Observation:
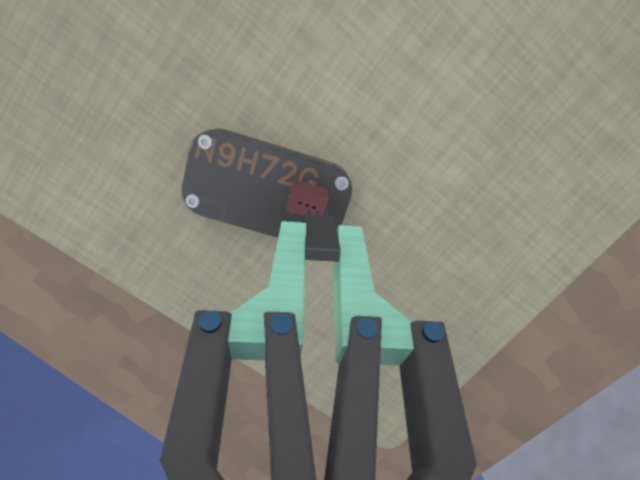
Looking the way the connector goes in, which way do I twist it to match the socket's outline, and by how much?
Clockwise, 12°
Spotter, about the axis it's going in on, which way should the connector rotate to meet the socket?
Clockwise
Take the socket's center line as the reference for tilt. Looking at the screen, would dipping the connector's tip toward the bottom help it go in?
Yes
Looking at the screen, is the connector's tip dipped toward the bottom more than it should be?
No
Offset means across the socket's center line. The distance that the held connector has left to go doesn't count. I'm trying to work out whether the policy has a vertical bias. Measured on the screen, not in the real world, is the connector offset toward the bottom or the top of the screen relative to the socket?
Top
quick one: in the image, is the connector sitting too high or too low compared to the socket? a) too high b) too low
a
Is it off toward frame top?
Yes
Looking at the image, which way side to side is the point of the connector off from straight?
Left
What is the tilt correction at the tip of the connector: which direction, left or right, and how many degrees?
Right, 2°
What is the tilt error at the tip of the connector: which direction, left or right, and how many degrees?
Left, 2°
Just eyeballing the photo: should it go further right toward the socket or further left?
It should go further left.
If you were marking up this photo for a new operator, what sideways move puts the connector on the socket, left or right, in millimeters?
Left, 3.5 mm
